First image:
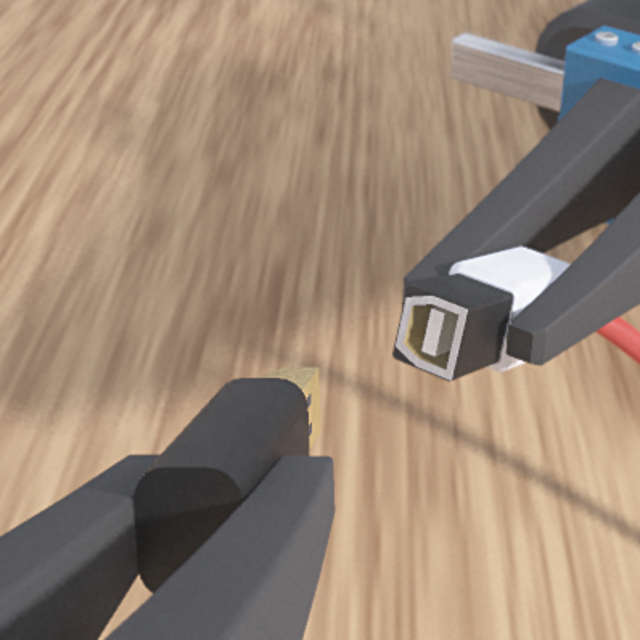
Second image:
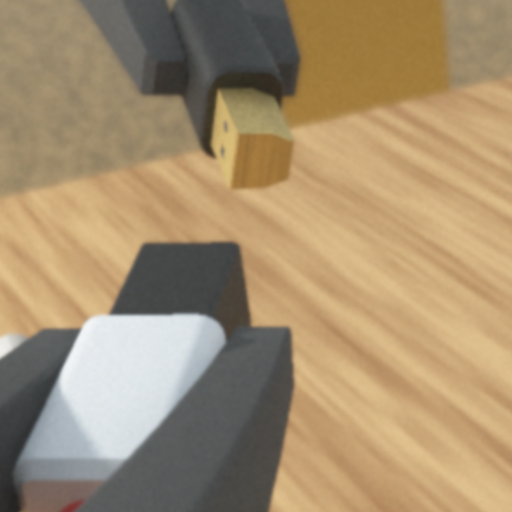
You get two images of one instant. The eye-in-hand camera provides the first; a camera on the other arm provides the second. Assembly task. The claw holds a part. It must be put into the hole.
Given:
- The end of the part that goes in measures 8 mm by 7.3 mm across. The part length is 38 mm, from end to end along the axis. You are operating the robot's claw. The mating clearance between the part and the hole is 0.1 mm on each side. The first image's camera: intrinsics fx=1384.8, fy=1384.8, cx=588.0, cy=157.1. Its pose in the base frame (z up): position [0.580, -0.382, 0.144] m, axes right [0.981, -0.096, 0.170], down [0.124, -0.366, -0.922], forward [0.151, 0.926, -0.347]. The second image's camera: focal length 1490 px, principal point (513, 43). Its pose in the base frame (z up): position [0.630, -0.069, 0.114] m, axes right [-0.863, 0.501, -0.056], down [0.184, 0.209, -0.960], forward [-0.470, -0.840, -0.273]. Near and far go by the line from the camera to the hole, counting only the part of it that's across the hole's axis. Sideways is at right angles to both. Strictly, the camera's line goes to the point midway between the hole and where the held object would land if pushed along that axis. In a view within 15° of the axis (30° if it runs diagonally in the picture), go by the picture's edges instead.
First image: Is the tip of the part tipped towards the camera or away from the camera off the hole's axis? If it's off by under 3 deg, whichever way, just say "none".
Away

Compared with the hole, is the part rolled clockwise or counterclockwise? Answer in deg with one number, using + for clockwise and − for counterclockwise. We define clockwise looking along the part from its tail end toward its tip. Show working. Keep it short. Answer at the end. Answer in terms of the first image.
Across its tip, its midline runs from (260, 398) to (320, 399)
Matched to the hole, that would run from (261, 391) to (319, 406)
So it's rolled about 14° counterclockwise
=> -14

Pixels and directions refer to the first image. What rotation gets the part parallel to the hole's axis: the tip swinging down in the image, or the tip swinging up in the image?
Down

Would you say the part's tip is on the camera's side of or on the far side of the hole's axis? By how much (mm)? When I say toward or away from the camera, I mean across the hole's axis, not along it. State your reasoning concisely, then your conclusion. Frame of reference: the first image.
The first image: tip at (290, 398), hole at (430, 333)
The second image: tip at (263, 161), hole at (196, 286)
Let g be the gap along the axis, d the offset away from the first image's camera, and s the offset downward in the first image
s ≈ 2.1 mm
In the first image it looks 18.3 mm out along the axis: 0.55 g + 0.84 d - 0.01 s = 18.3
In the second image it looks 16.7 mm out along the axis: 0.62 g - 0.14 d - 0.77 s = 16.7
Solving: g = 30.0 mm, d = 2.1 mm
=> 2.1 mm to the far side

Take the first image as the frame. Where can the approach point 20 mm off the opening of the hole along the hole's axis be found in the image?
(347, 361)

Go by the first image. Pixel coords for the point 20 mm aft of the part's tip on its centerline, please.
(244, 460)

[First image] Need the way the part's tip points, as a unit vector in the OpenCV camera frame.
[0.03, -0.16, 0.99]

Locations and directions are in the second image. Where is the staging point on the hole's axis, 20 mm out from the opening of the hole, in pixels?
(238, 183)

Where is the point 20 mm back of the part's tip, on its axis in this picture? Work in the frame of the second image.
(230, 88)

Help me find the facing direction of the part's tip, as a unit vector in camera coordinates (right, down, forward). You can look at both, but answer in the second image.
[0.36, 0.42, -0.84]

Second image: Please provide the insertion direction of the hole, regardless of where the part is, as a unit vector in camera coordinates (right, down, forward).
[-0.05, 0.45, -0.89]

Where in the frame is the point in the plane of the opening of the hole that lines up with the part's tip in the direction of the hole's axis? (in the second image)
(206, 310)

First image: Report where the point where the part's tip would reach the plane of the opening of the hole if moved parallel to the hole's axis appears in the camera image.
(422, 352)

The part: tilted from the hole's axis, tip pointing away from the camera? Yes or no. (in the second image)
No
